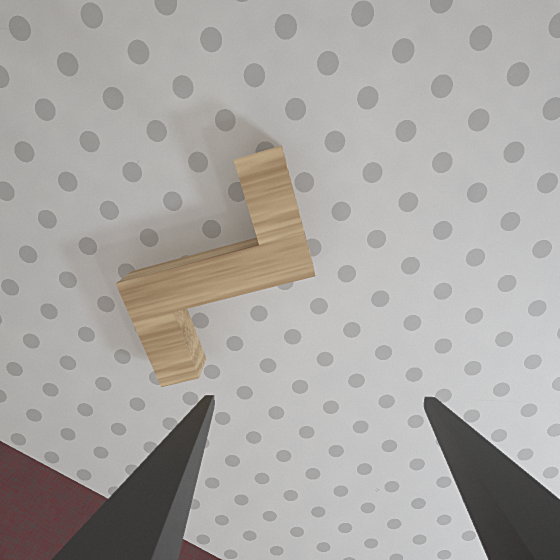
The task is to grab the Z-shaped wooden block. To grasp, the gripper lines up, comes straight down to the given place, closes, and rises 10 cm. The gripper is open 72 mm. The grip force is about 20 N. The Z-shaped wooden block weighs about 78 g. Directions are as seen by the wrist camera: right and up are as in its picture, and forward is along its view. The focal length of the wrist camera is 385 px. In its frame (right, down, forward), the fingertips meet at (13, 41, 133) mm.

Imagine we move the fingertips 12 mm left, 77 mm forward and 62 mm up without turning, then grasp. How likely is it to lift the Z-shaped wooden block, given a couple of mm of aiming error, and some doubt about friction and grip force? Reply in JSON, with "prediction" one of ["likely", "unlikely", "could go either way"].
{"prediction": "unlikely"}

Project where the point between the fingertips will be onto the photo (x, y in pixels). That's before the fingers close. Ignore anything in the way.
(282, 242)

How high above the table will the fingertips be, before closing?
28 mm

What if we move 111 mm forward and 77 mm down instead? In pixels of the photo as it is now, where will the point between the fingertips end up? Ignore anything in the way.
(300, 467)

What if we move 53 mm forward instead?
(307, 365)

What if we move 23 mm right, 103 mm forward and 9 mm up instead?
(339, 333)
